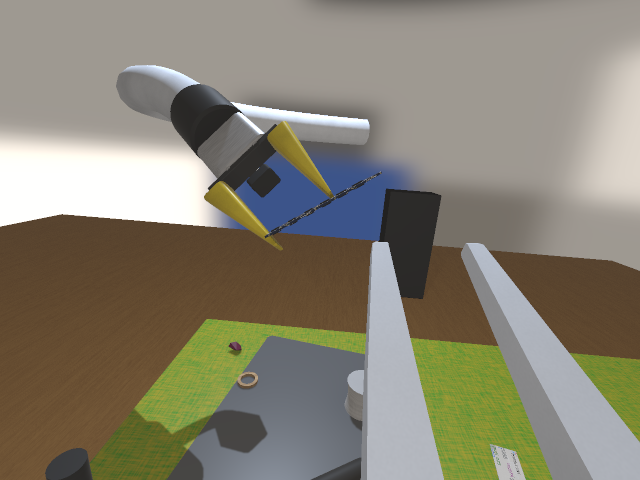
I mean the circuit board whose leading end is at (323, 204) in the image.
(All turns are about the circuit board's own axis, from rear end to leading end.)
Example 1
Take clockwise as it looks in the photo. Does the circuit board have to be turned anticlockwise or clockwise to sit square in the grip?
Anticlockwise
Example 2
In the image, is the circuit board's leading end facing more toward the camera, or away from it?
Toward
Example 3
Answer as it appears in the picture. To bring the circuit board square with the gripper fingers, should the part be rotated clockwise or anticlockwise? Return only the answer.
Anticlockwise
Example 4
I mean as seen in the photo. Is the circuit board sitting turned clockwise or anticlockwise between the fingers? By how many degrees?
Clockwise, 15°
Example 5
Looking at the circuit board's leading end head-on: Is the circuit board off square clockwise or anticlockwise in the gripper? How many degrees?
Clockwise, 15°
